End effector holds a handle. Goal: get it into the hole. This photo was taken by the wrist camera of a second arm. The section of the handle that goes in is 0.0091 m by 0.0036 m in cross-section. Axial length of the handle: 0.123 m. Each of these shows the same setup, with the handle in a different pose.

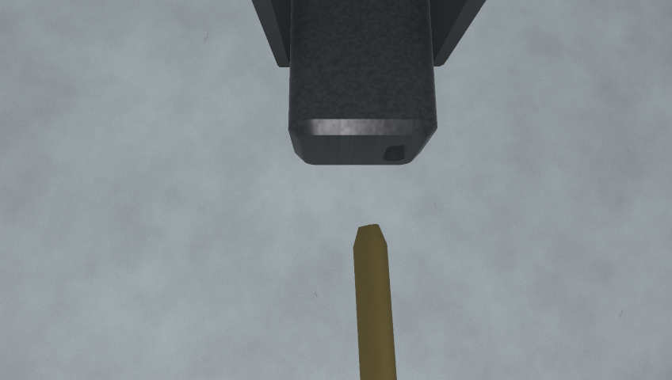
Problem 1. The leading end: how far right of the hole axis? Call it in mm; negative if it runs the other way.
-5.9
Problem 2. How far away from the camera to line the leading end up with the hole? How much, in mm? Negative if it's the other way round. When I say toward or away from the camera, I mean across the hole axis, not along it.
-4.0
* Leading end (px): [368, 226]

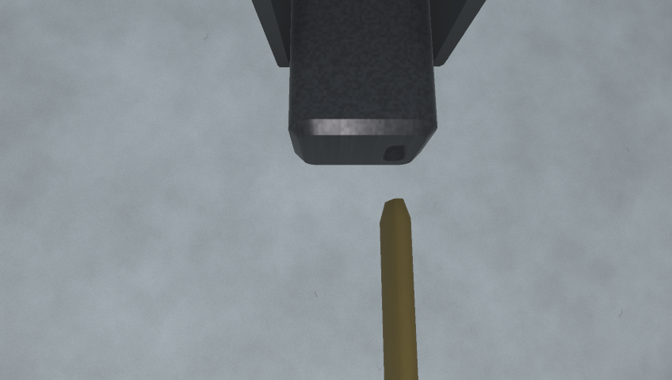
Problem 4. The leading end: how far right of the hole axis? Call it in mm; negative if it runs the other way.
-0.7
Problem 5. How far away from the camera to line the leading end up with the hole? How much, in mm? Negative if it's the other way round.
-2.4
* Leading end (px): [393, 200]

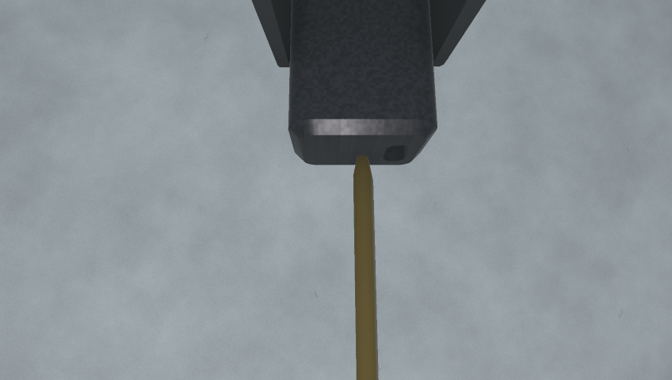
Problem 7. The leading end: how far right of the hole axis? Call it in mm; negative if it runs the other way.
-6.6
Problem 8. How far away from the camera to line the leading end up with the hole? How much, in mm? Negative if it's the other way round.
-2.6
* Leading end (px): [363, 159]

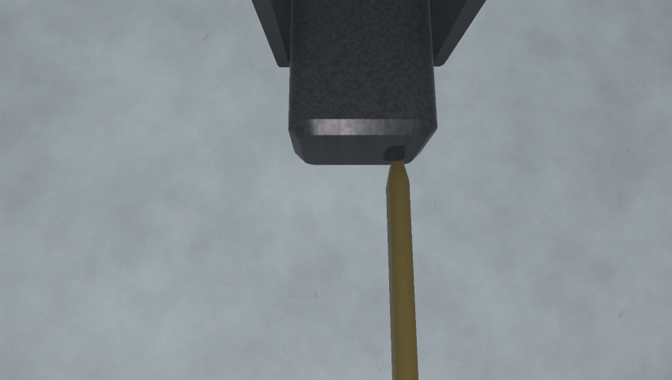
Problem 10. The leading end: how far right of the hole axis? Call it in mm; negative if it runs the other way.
0.0
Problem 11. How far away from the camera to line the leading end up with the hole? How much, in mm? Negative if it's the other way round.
0.0
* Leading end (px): [396, 165]

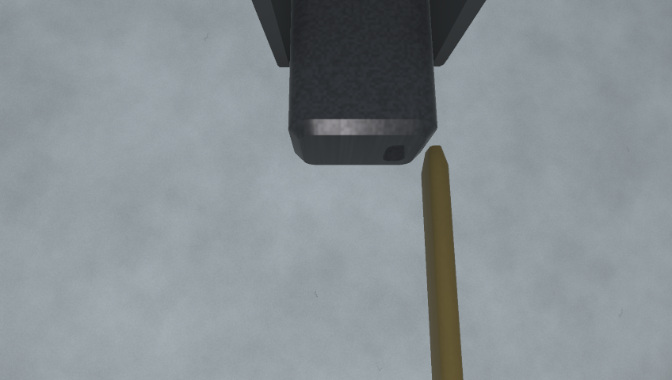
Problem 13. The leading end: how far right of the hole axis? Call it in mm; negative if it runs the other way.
7.1
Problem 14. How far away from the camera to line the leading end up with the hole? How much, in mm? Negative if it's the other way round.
1.3
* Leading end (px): [433, 149]

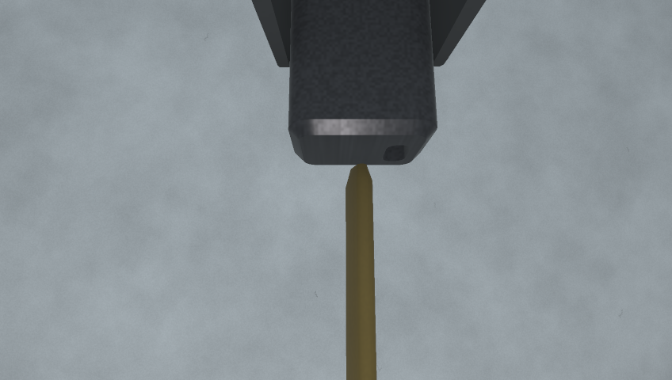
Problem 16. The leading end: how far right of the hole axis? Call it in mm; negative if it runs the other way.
-7.8
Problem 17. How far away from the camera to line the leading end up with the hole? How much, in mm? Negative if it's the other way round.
-8.0
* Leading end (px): [358, 167]

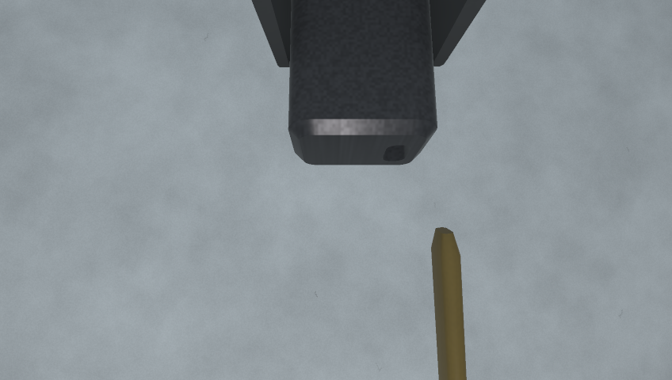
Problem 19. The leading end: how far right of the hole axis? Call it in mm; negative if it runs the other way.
8.3
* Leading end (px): [444, 230]

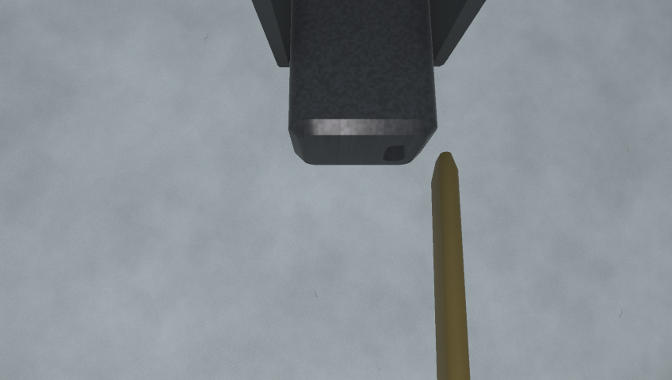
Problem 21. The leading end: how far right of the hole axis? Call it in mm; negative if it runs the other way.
9.1
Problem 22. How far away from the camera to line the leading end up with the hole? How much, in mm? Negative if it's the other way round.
-2.5
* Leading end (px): [443, 158]
